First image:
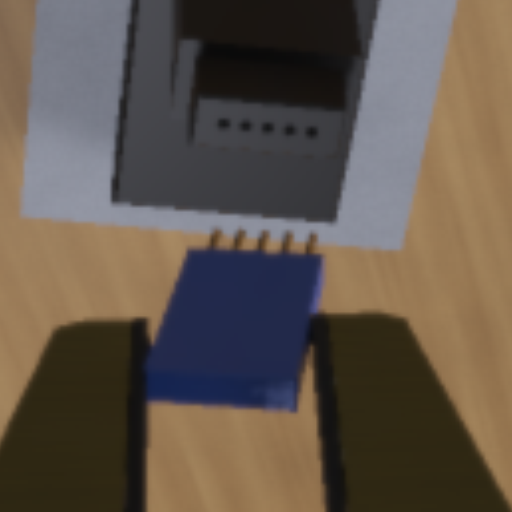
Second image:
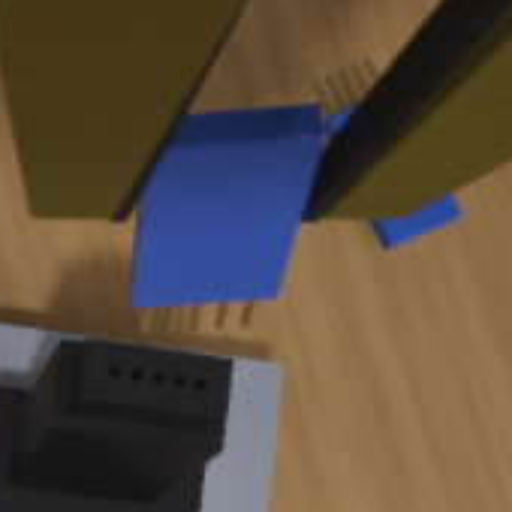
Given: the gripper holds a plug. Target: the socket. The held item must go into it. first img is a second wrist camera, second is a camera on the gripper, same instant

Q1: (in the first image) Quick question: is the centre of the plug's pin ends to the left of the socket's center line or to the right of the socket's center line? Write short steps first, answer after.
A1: Tip at (264, 234), socket at (267, 128)
Gap along the axis ≈ 19.8 mm
Pushed straight in, it lands at (259, 128)
Its miss has a component of 8.1 px to the left
Scale that way ≈ 8.76 px/mm
Offset = 8.1 / 8.76 = 0.9 mm
Answer: Left

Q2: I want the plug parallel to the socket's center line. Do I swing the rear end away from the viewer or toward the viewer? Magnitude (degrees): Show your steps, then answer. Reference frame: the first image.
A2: Tip at (264, 234)
30 mm back along its center line: (224, 375)
If it were straight, that would be at (274, 435)
The difference has a component of 53.8 px toward the viewer
At about 8.13 px/mm, that's 53.8 / 8.13 = 6.6 mm
Its rear end leans asin(6.6 / 30) = 13° that way, so its tip points away from the viewer
Answer: 13° away

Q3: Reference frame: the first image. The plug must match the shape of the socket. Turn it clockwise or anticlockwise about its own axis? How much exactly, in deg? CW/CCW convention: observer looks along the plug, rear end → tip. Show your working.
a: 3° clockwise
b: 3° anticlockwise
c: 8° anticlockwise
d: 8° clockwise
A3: Across its tip, its midline runs from (212, 231) to (317, 237)
Matched to the socket, that would run from (213, 224) to (316, 244)
So it's rolled about 8° anticlockwise
Answer: d

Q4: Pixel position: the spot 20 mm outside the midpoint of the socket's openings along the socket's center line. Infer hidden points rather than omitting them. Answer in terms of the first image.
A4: (273, 235)

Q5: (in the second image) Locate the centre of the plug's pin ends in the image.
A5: (194, 326)

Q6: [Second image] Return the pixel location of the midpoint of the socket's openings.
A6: (157, 377)

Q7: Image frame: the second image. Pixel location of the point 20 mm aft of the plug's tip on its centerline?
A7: (216, 215)

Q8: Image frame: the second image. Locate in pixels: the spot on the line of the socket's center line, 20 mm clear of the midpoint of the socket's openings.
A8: (204, 326)

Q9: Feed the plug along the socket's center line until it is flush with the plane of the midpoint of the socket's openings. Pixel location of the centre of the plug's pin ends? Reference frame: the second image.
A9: (149, 376)

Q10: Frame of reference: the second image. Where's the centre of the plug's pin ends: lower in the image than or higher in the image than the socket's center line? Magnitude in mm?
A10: 0.1 mm higher
